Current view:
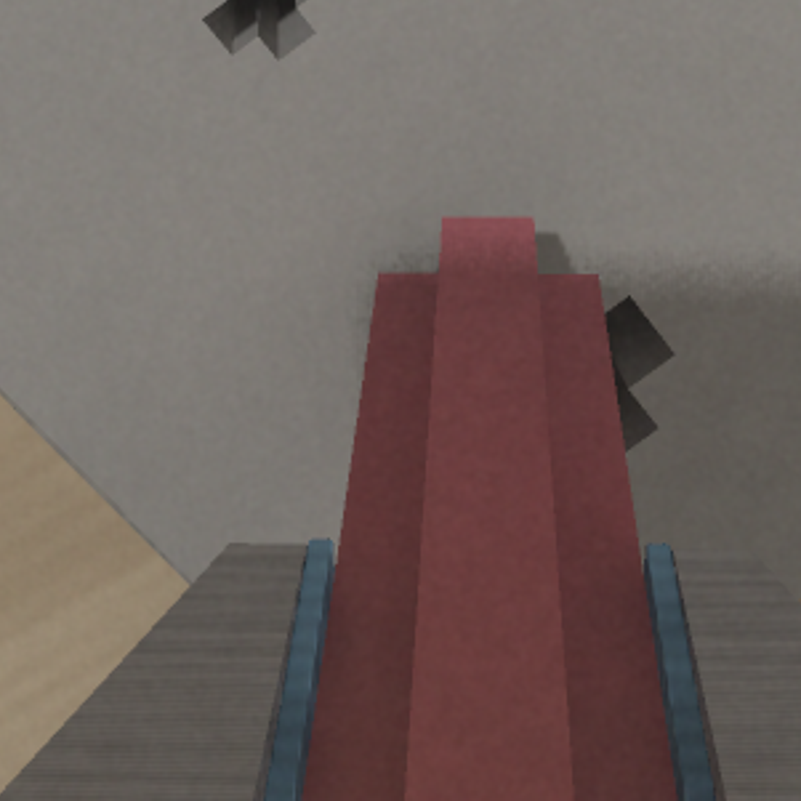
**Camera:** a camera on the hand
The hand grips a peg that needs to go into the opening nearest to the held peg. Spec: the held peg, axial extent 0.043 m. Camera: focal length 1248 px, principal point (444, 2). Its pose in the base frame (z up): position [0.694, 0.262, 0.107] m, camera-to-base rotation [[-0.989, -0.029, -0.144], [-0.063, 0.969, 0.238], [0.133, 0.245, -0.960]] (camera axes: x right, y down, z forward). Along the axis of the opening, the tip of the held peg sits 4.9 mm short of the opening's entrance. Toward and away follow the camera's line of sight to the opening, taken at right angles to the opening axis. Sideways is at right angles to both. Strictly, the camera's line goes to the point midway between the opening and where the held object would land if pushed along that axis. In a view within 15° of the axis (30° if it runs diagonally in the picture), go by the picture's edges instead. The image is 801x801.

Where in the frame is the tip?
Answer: (488, 311)
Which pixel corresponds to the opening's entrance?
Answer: (570, 384)
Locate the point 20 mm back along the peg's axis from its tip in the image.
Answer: (488, 530)
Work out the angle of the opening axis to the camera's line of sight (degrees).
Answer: 34 degrees
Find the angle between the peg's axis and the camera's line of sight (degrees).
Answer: 35 degrees
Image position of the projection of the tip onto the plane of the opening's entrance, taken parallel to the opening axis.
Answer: (476, 278)
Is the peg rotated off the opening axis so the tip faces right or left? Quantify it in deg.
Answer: right, 11 degrees
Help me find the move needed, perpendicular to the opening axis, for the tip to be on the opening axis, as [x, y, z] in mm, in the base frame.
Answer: [-7.7, 8.7, 0.0]
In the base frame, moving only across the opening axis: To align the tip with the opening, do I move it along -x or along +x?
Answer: -x
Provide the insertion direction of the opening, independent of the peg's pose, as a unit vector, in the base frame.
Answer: [0.00, 0.00, -1.00]
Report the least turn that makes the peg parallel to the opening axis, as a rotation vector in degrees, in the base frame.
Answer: [7, -9, 0]
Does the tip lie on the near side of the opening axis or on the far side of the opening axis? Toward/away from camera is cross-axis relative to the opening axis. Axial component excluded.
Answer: near side
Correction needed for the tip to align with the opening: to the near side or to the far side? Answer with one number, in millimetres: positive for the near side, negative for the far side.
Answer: -11.0
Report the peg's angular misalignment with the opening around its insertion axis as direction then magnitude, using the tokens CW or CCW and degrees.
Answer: CW 35
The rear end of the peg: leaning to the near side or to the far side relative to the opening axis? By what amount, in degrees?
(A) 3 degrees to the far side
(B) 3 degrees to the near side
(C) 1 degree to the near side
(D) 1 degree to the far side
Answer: A
